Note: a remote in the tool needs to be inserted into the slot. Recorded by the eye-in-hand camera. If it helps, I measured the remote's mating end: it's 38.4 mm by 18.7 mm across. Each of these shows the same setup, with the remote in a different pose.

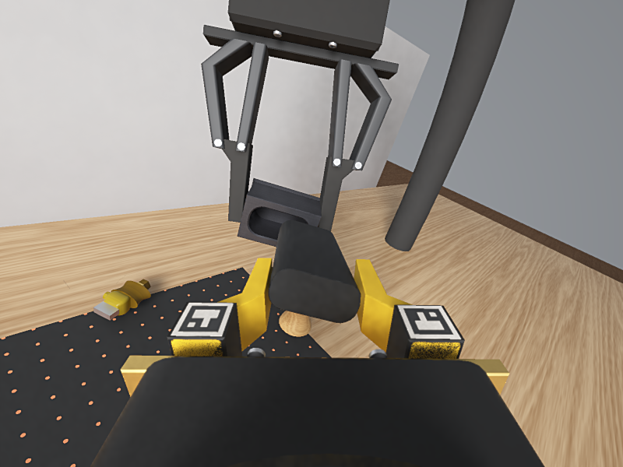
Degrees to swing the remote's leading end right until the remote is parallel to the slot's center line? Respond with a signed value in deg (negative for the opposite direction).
1.6

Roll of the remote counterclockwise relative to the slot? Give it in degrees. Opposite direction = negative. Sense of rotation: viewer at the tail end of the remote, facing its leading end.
0.1

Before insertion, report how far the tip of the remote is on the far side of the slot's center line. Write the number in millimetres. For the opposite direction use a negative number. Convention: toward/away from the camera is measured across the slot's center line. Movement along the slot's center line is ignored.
4
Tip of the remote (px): (306, 237)
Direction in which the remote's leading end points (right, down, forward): [-0.05, -0.27, 0.96]

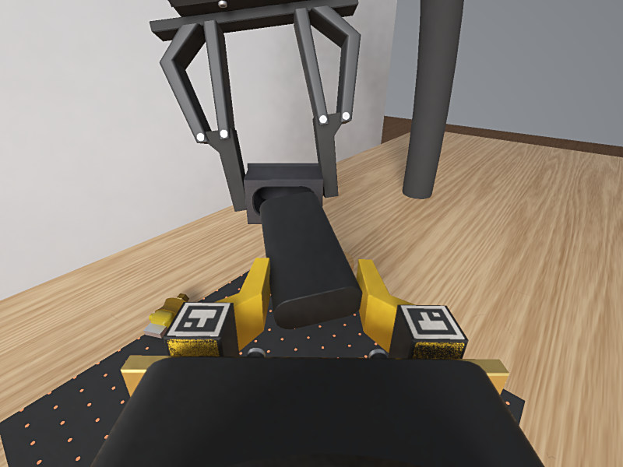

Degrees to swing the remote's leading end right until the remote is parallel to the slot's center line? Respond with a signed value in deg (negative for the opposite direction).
8.2

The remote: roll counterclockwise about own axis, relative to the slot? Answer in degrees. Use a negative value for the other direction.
7.8

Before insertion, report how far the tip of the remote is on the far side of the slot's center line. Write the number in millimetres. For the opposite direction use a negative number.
0
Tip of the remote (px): (289, 207)
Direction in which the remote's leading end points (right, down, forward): [-0.20, -0.57, 0.80]

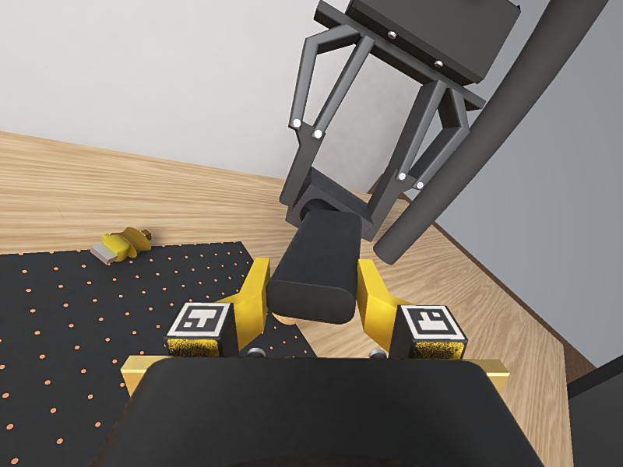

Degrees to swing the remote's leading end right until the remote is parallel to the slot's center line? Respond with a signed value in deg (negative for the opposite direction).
-9.0

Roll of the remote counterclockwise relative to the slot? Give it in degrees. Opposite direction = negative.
32.8

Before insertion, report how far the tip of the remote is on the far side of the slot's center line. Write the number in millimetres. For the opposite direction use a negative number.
-1
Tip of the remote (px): (333, 223)
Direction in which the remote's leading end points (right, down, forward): [0.18, -0.42, 0.89]

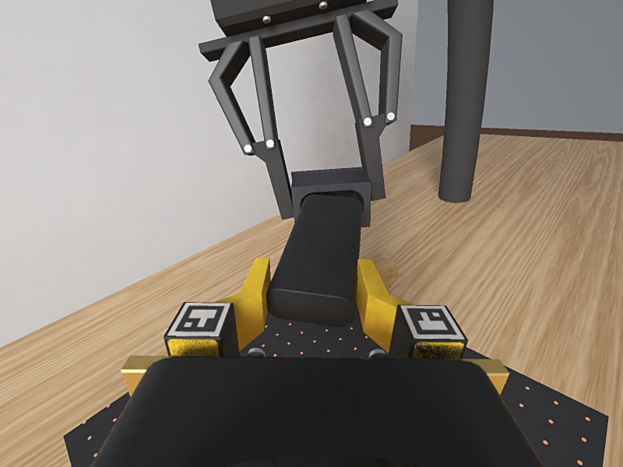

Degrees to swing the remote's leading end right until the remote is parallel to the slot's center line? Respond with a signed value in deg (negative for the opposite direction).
-11.9

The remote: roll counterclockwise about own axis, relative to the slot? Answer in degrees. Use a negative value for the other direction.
-5.0

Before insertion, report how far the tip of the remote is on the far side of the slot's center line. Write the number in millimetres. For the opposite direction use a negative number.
-1
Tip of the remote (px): (332, 208)
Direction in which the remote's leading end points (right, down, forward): [0.17, -0.56, 0.81]

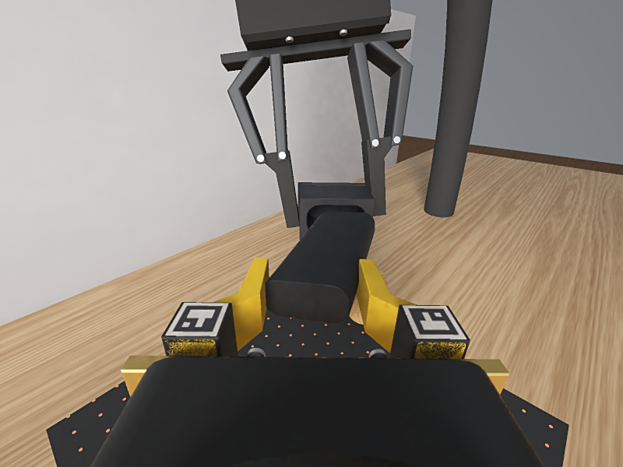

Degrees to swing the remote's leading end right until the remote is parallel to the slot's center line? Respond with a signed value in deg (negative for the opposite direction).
-18.2

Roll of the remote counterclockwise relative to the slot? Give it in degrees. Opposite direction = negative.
7.1

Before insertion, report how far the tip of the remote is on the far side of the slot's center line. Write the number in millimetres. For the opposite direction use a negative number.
0
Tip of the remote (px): (345, 225)
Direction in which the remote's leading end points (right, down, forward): [0.30, -0.40, 0.87]

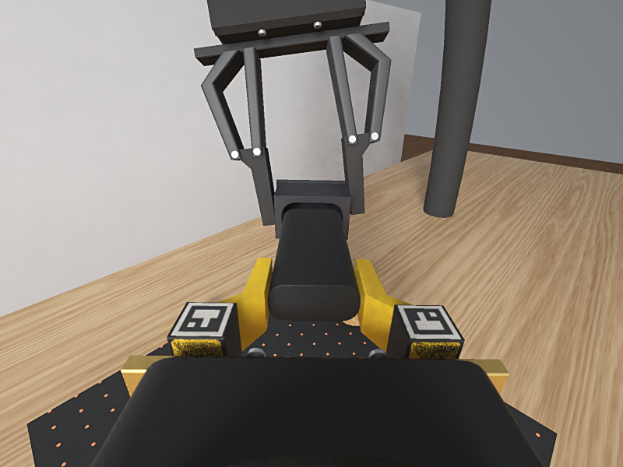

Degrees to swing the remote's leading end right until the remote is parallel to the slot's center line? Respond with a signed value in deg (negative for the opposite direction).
0.0

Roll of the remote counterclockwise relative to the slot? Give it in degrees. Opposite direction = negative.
0.0

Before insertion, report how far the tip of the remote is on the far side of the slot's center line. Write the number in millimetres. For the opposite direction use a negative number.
0
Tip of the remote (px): (312, 221)
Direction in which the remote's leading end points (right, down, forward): [0.00, -0.44, 0.90]

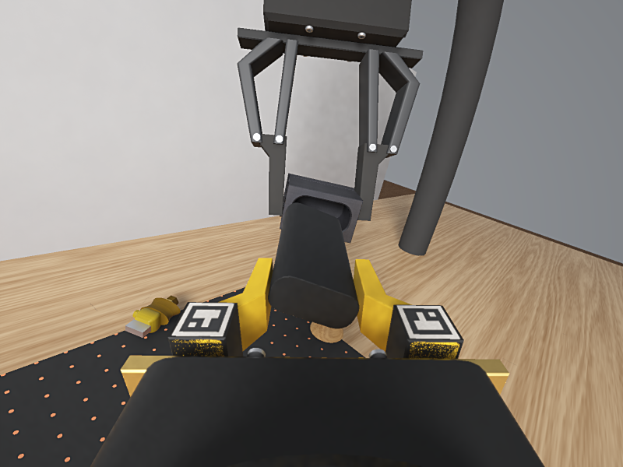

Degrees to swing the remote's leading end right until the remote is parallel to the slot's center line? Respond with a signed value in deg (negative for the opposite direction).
-3.0

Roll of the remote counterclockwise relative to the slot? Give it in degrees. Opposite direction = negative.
-9.6

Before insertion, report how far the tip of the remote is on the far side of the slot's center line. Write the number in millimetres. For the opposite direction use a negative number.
2
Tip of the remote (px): (312, 221)
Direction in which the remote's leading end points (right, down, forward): [0.00, -0.44, 0.90]

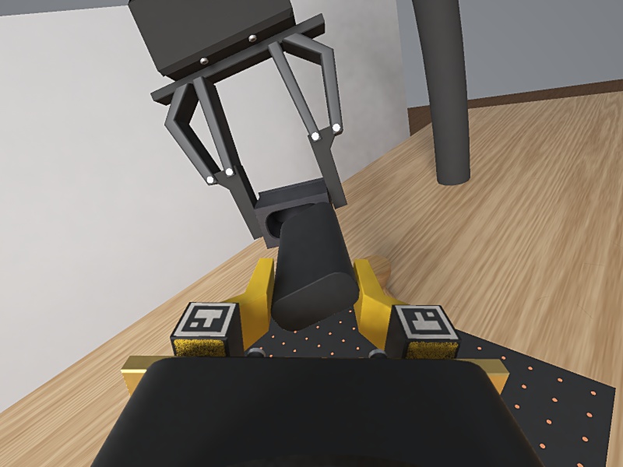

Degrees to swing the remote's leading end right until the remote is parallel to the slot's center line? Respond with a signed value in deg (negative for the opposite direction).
1.9

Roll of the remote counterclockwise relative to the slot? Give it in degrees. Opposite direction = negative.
16.5

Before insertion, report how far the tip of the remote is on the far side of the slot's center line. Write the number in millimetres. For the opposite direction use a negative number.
-3
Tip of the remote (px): (308, 222)
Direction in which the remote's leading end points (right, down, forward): [-0.04, -0.42, 0.90]
